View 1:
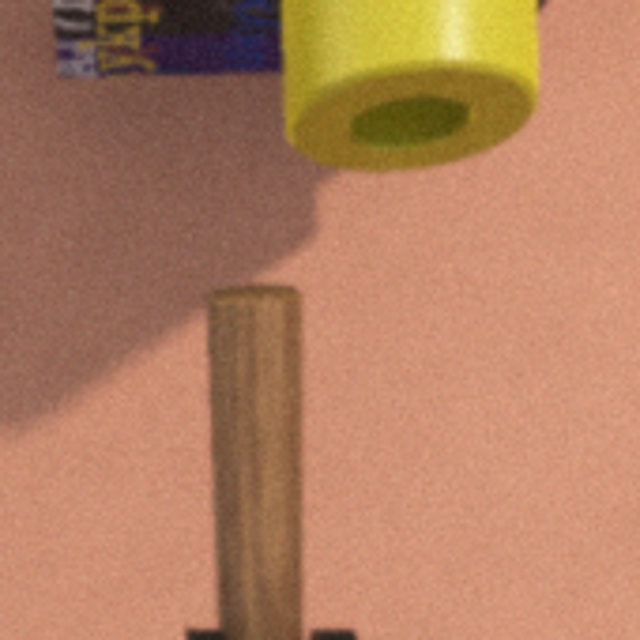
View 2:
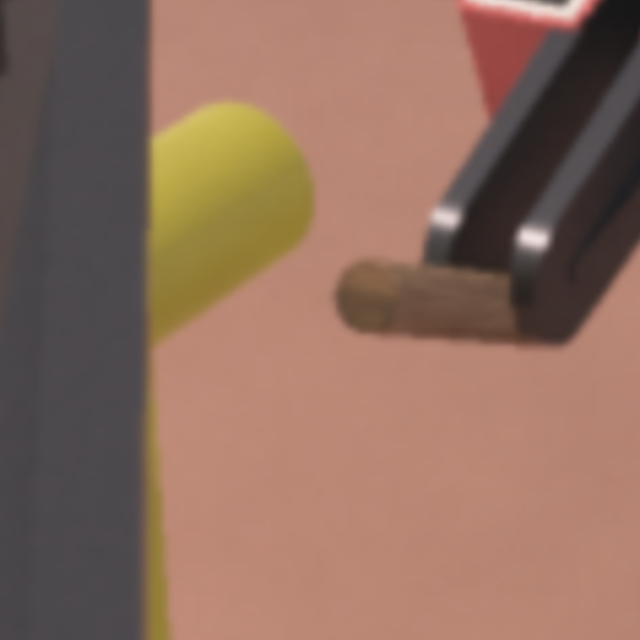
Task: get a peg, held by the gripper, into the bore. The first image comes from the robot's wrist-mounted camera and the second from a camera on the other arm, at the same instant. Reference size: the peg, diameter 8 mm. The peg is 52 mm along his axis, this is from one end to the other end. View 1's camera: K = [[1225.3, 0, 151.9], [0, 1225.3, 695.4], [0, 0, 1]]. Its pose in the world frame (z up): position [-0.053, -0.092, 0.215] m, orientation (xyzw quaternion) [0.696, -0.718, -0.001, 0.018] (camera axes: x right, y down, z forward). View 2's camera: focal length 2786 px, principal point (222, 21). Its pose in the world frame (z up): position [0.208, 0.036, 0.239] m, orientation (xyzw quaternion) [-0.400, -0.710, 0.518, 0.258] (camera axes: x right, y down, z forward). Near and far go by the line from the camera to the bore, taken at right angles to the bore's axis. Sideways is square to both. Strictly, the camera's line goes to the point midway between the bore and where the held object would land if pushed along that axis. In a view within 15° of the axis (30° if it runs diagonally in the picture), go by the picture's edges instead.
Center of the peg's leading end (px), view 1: (254, 291)
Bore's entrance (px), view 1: (409, 125)
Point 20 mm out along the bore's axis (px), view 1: (416, 408)
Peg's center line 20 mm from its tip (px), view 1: (258, 522)
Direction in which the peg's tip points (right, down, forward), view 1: [-0.06, -0.89, -0.46]
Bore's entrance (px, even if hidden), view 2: (245, 181)
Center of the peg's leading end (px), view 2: (366, 296)
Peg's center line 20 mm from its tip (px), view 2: (443, 304)
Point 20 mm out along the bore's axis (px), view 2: (343, 117)
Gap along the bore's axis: 7.3 mm
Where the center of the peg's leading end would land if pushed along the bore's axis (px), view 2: (330, 322)
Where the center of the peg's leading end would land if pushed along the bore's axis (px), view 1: (251, 202)
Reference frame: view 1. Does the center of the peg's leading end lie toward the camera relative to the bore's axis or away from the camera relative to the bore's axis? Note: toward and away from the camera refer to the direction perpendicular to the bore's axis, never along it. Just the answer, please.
Away
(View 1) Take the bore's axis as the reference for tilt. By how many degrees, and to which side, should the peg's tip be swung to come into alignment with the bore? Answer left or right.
2 degrees, left
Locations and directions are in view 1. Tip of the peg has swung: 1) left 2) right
2
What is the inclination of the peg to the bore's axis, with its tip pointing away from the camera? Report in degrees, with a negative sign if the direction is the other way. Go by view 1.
-26
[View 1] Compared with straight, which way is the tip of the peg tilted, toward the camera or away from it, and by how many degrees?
Toward the camera, 26°
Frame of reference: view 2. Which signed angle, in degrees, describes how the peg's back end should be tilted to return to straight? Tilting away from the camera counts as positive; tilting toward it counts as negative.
-19°
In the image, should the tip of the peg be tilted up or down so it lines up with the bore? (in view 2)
down
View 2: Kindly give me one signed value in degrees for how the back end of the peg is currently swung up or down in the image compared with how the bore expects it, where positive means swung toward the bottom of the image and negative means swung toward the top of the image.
+18°
